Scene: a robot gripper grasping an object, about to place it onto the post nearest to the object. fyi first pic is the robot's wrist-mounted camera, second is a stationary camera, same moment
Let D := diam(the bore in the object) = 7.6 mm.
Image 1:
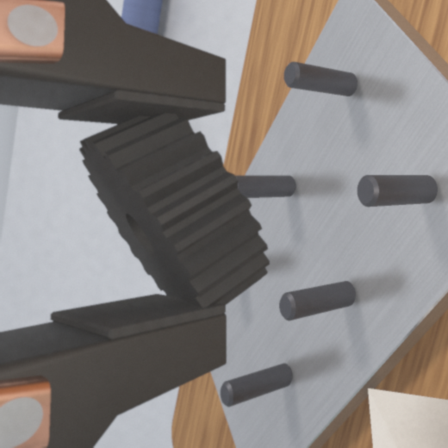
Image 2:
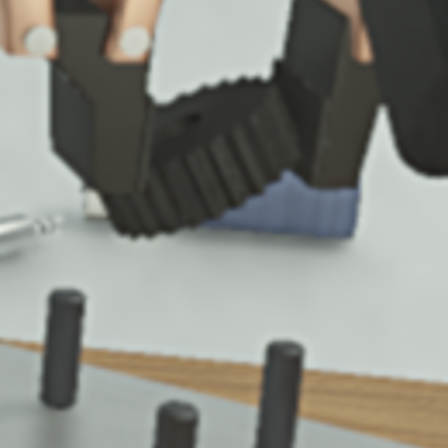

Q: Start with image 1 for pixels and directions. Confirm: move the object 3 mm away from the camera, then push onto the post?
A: No. Tilt the object's tail end 29° up in the image and 7° toward the camera, pivoting on its leading end. Then make that move, and guide it straight on.
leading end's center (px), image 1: [207, 196]
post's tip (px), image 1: [365, 190]
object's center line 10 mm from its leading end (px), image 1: [148, 230]
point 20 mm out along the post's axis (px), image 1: [288, 193]
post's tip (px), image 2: [178, 406]
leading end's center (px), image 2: [207, 187]
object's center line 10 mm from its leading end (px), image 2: [182, 132]
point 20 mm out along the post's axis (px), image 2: [190, 288]
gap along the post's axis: 38 mm
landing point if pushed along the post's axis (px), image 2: [184, 412]
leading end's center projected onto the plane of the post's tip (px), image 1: [374, 191]
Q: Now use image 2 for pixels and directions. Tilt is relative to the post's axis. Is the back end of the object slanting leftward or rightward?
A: It slants leftward.
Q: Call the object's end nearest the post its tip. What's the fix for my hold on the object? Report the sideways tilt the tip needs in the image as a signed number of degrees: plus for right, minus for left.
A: -29°
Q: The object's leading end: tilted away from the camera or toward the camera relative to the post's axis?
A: away
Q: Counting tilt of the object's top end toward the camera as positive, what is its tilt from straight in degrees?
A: 7°
